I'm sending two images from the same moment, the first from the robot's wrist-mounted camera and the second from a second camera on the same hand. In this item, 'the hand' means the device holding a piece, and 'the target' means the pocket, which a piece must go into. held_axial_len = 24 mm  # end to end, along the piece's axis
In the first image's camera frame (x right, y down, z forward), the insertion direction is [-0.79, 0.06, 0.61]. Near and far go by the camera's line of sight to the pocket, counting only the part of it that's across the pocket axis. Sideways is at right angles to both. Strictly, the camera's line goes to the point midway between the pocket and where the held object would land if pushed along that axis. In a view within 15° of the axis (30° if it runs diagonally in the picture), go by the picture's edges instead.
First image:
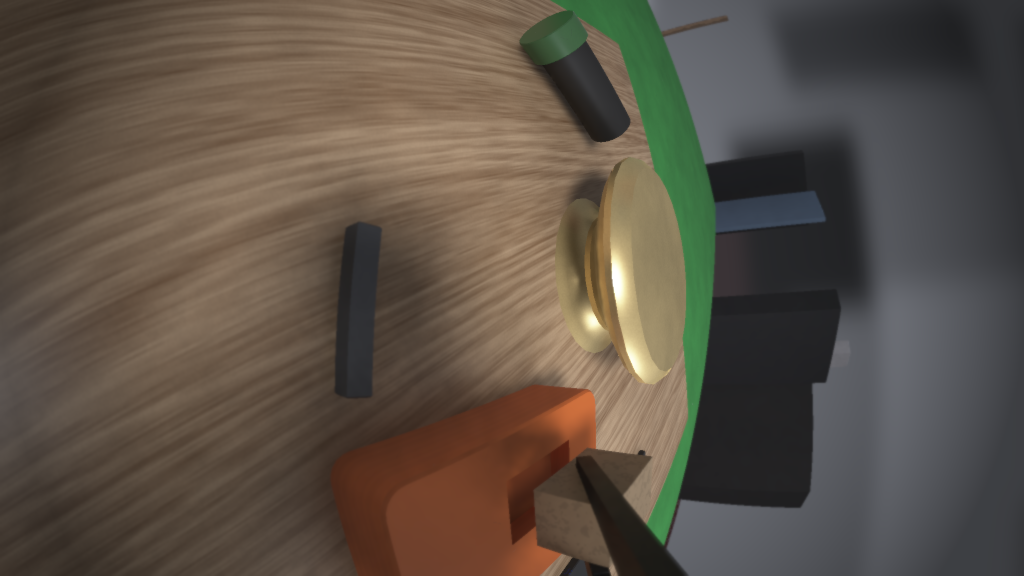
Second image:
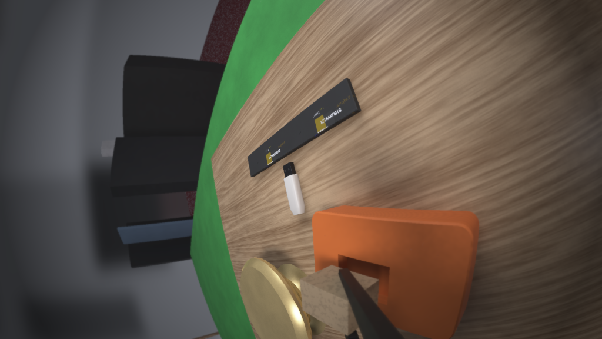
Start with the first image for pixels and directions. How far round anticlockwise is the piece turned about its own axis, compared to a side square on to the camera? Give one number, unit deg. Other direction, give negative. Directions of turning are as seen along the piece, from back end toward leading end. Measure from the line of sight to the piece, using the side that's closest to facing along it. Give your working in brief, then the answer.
Across its leading end, its midline runs from x=563, y=466 to x=564, y=519
Square to the camera, that would run from x=572, y=464 to x=555, y=524
So it's rolled about 35° anticlockwise
=> 35
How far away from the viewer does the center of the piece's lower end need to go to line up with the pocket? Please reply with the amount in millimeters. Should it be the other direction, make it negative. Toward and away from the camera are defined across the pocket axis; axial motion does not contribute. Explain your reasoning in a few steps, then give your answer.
The first image: leading end at x=564, y=494, pocket at x=542, y=490
The second image: leading end at x=353, y=288, pocket at x=361, y=279
Let g be the gap along the axis, d the offset away from the first image's camera, and s the offset downward in the first image
s ≈ -0.4 mm
In the first image it looks 7.0 mm out along the axis: 0.87 g + 0.5 d = 7.0
In the second image it looks 1.9 mm across the axis (down is positive): -0.98 d - 0.21 s = 1.9
Solving: g = 9.1 mm, d = -1.9 mm
=> 1.9
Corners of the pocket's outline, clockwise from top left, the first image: x=506, y=481, x=568, y=439, x=570, y=495, x=512, y=545
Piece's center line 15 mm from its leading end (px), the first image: x=606, y=503
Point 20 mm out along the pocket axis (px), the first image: x=596, y=503
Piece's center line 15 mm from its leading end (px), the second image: x=335, y=299
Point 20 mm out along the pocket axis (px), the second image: x=338, y=293
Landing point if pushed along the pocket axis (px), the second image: x=363, y=281
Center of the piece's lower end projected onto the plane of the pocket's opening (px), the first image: x=540, y=488
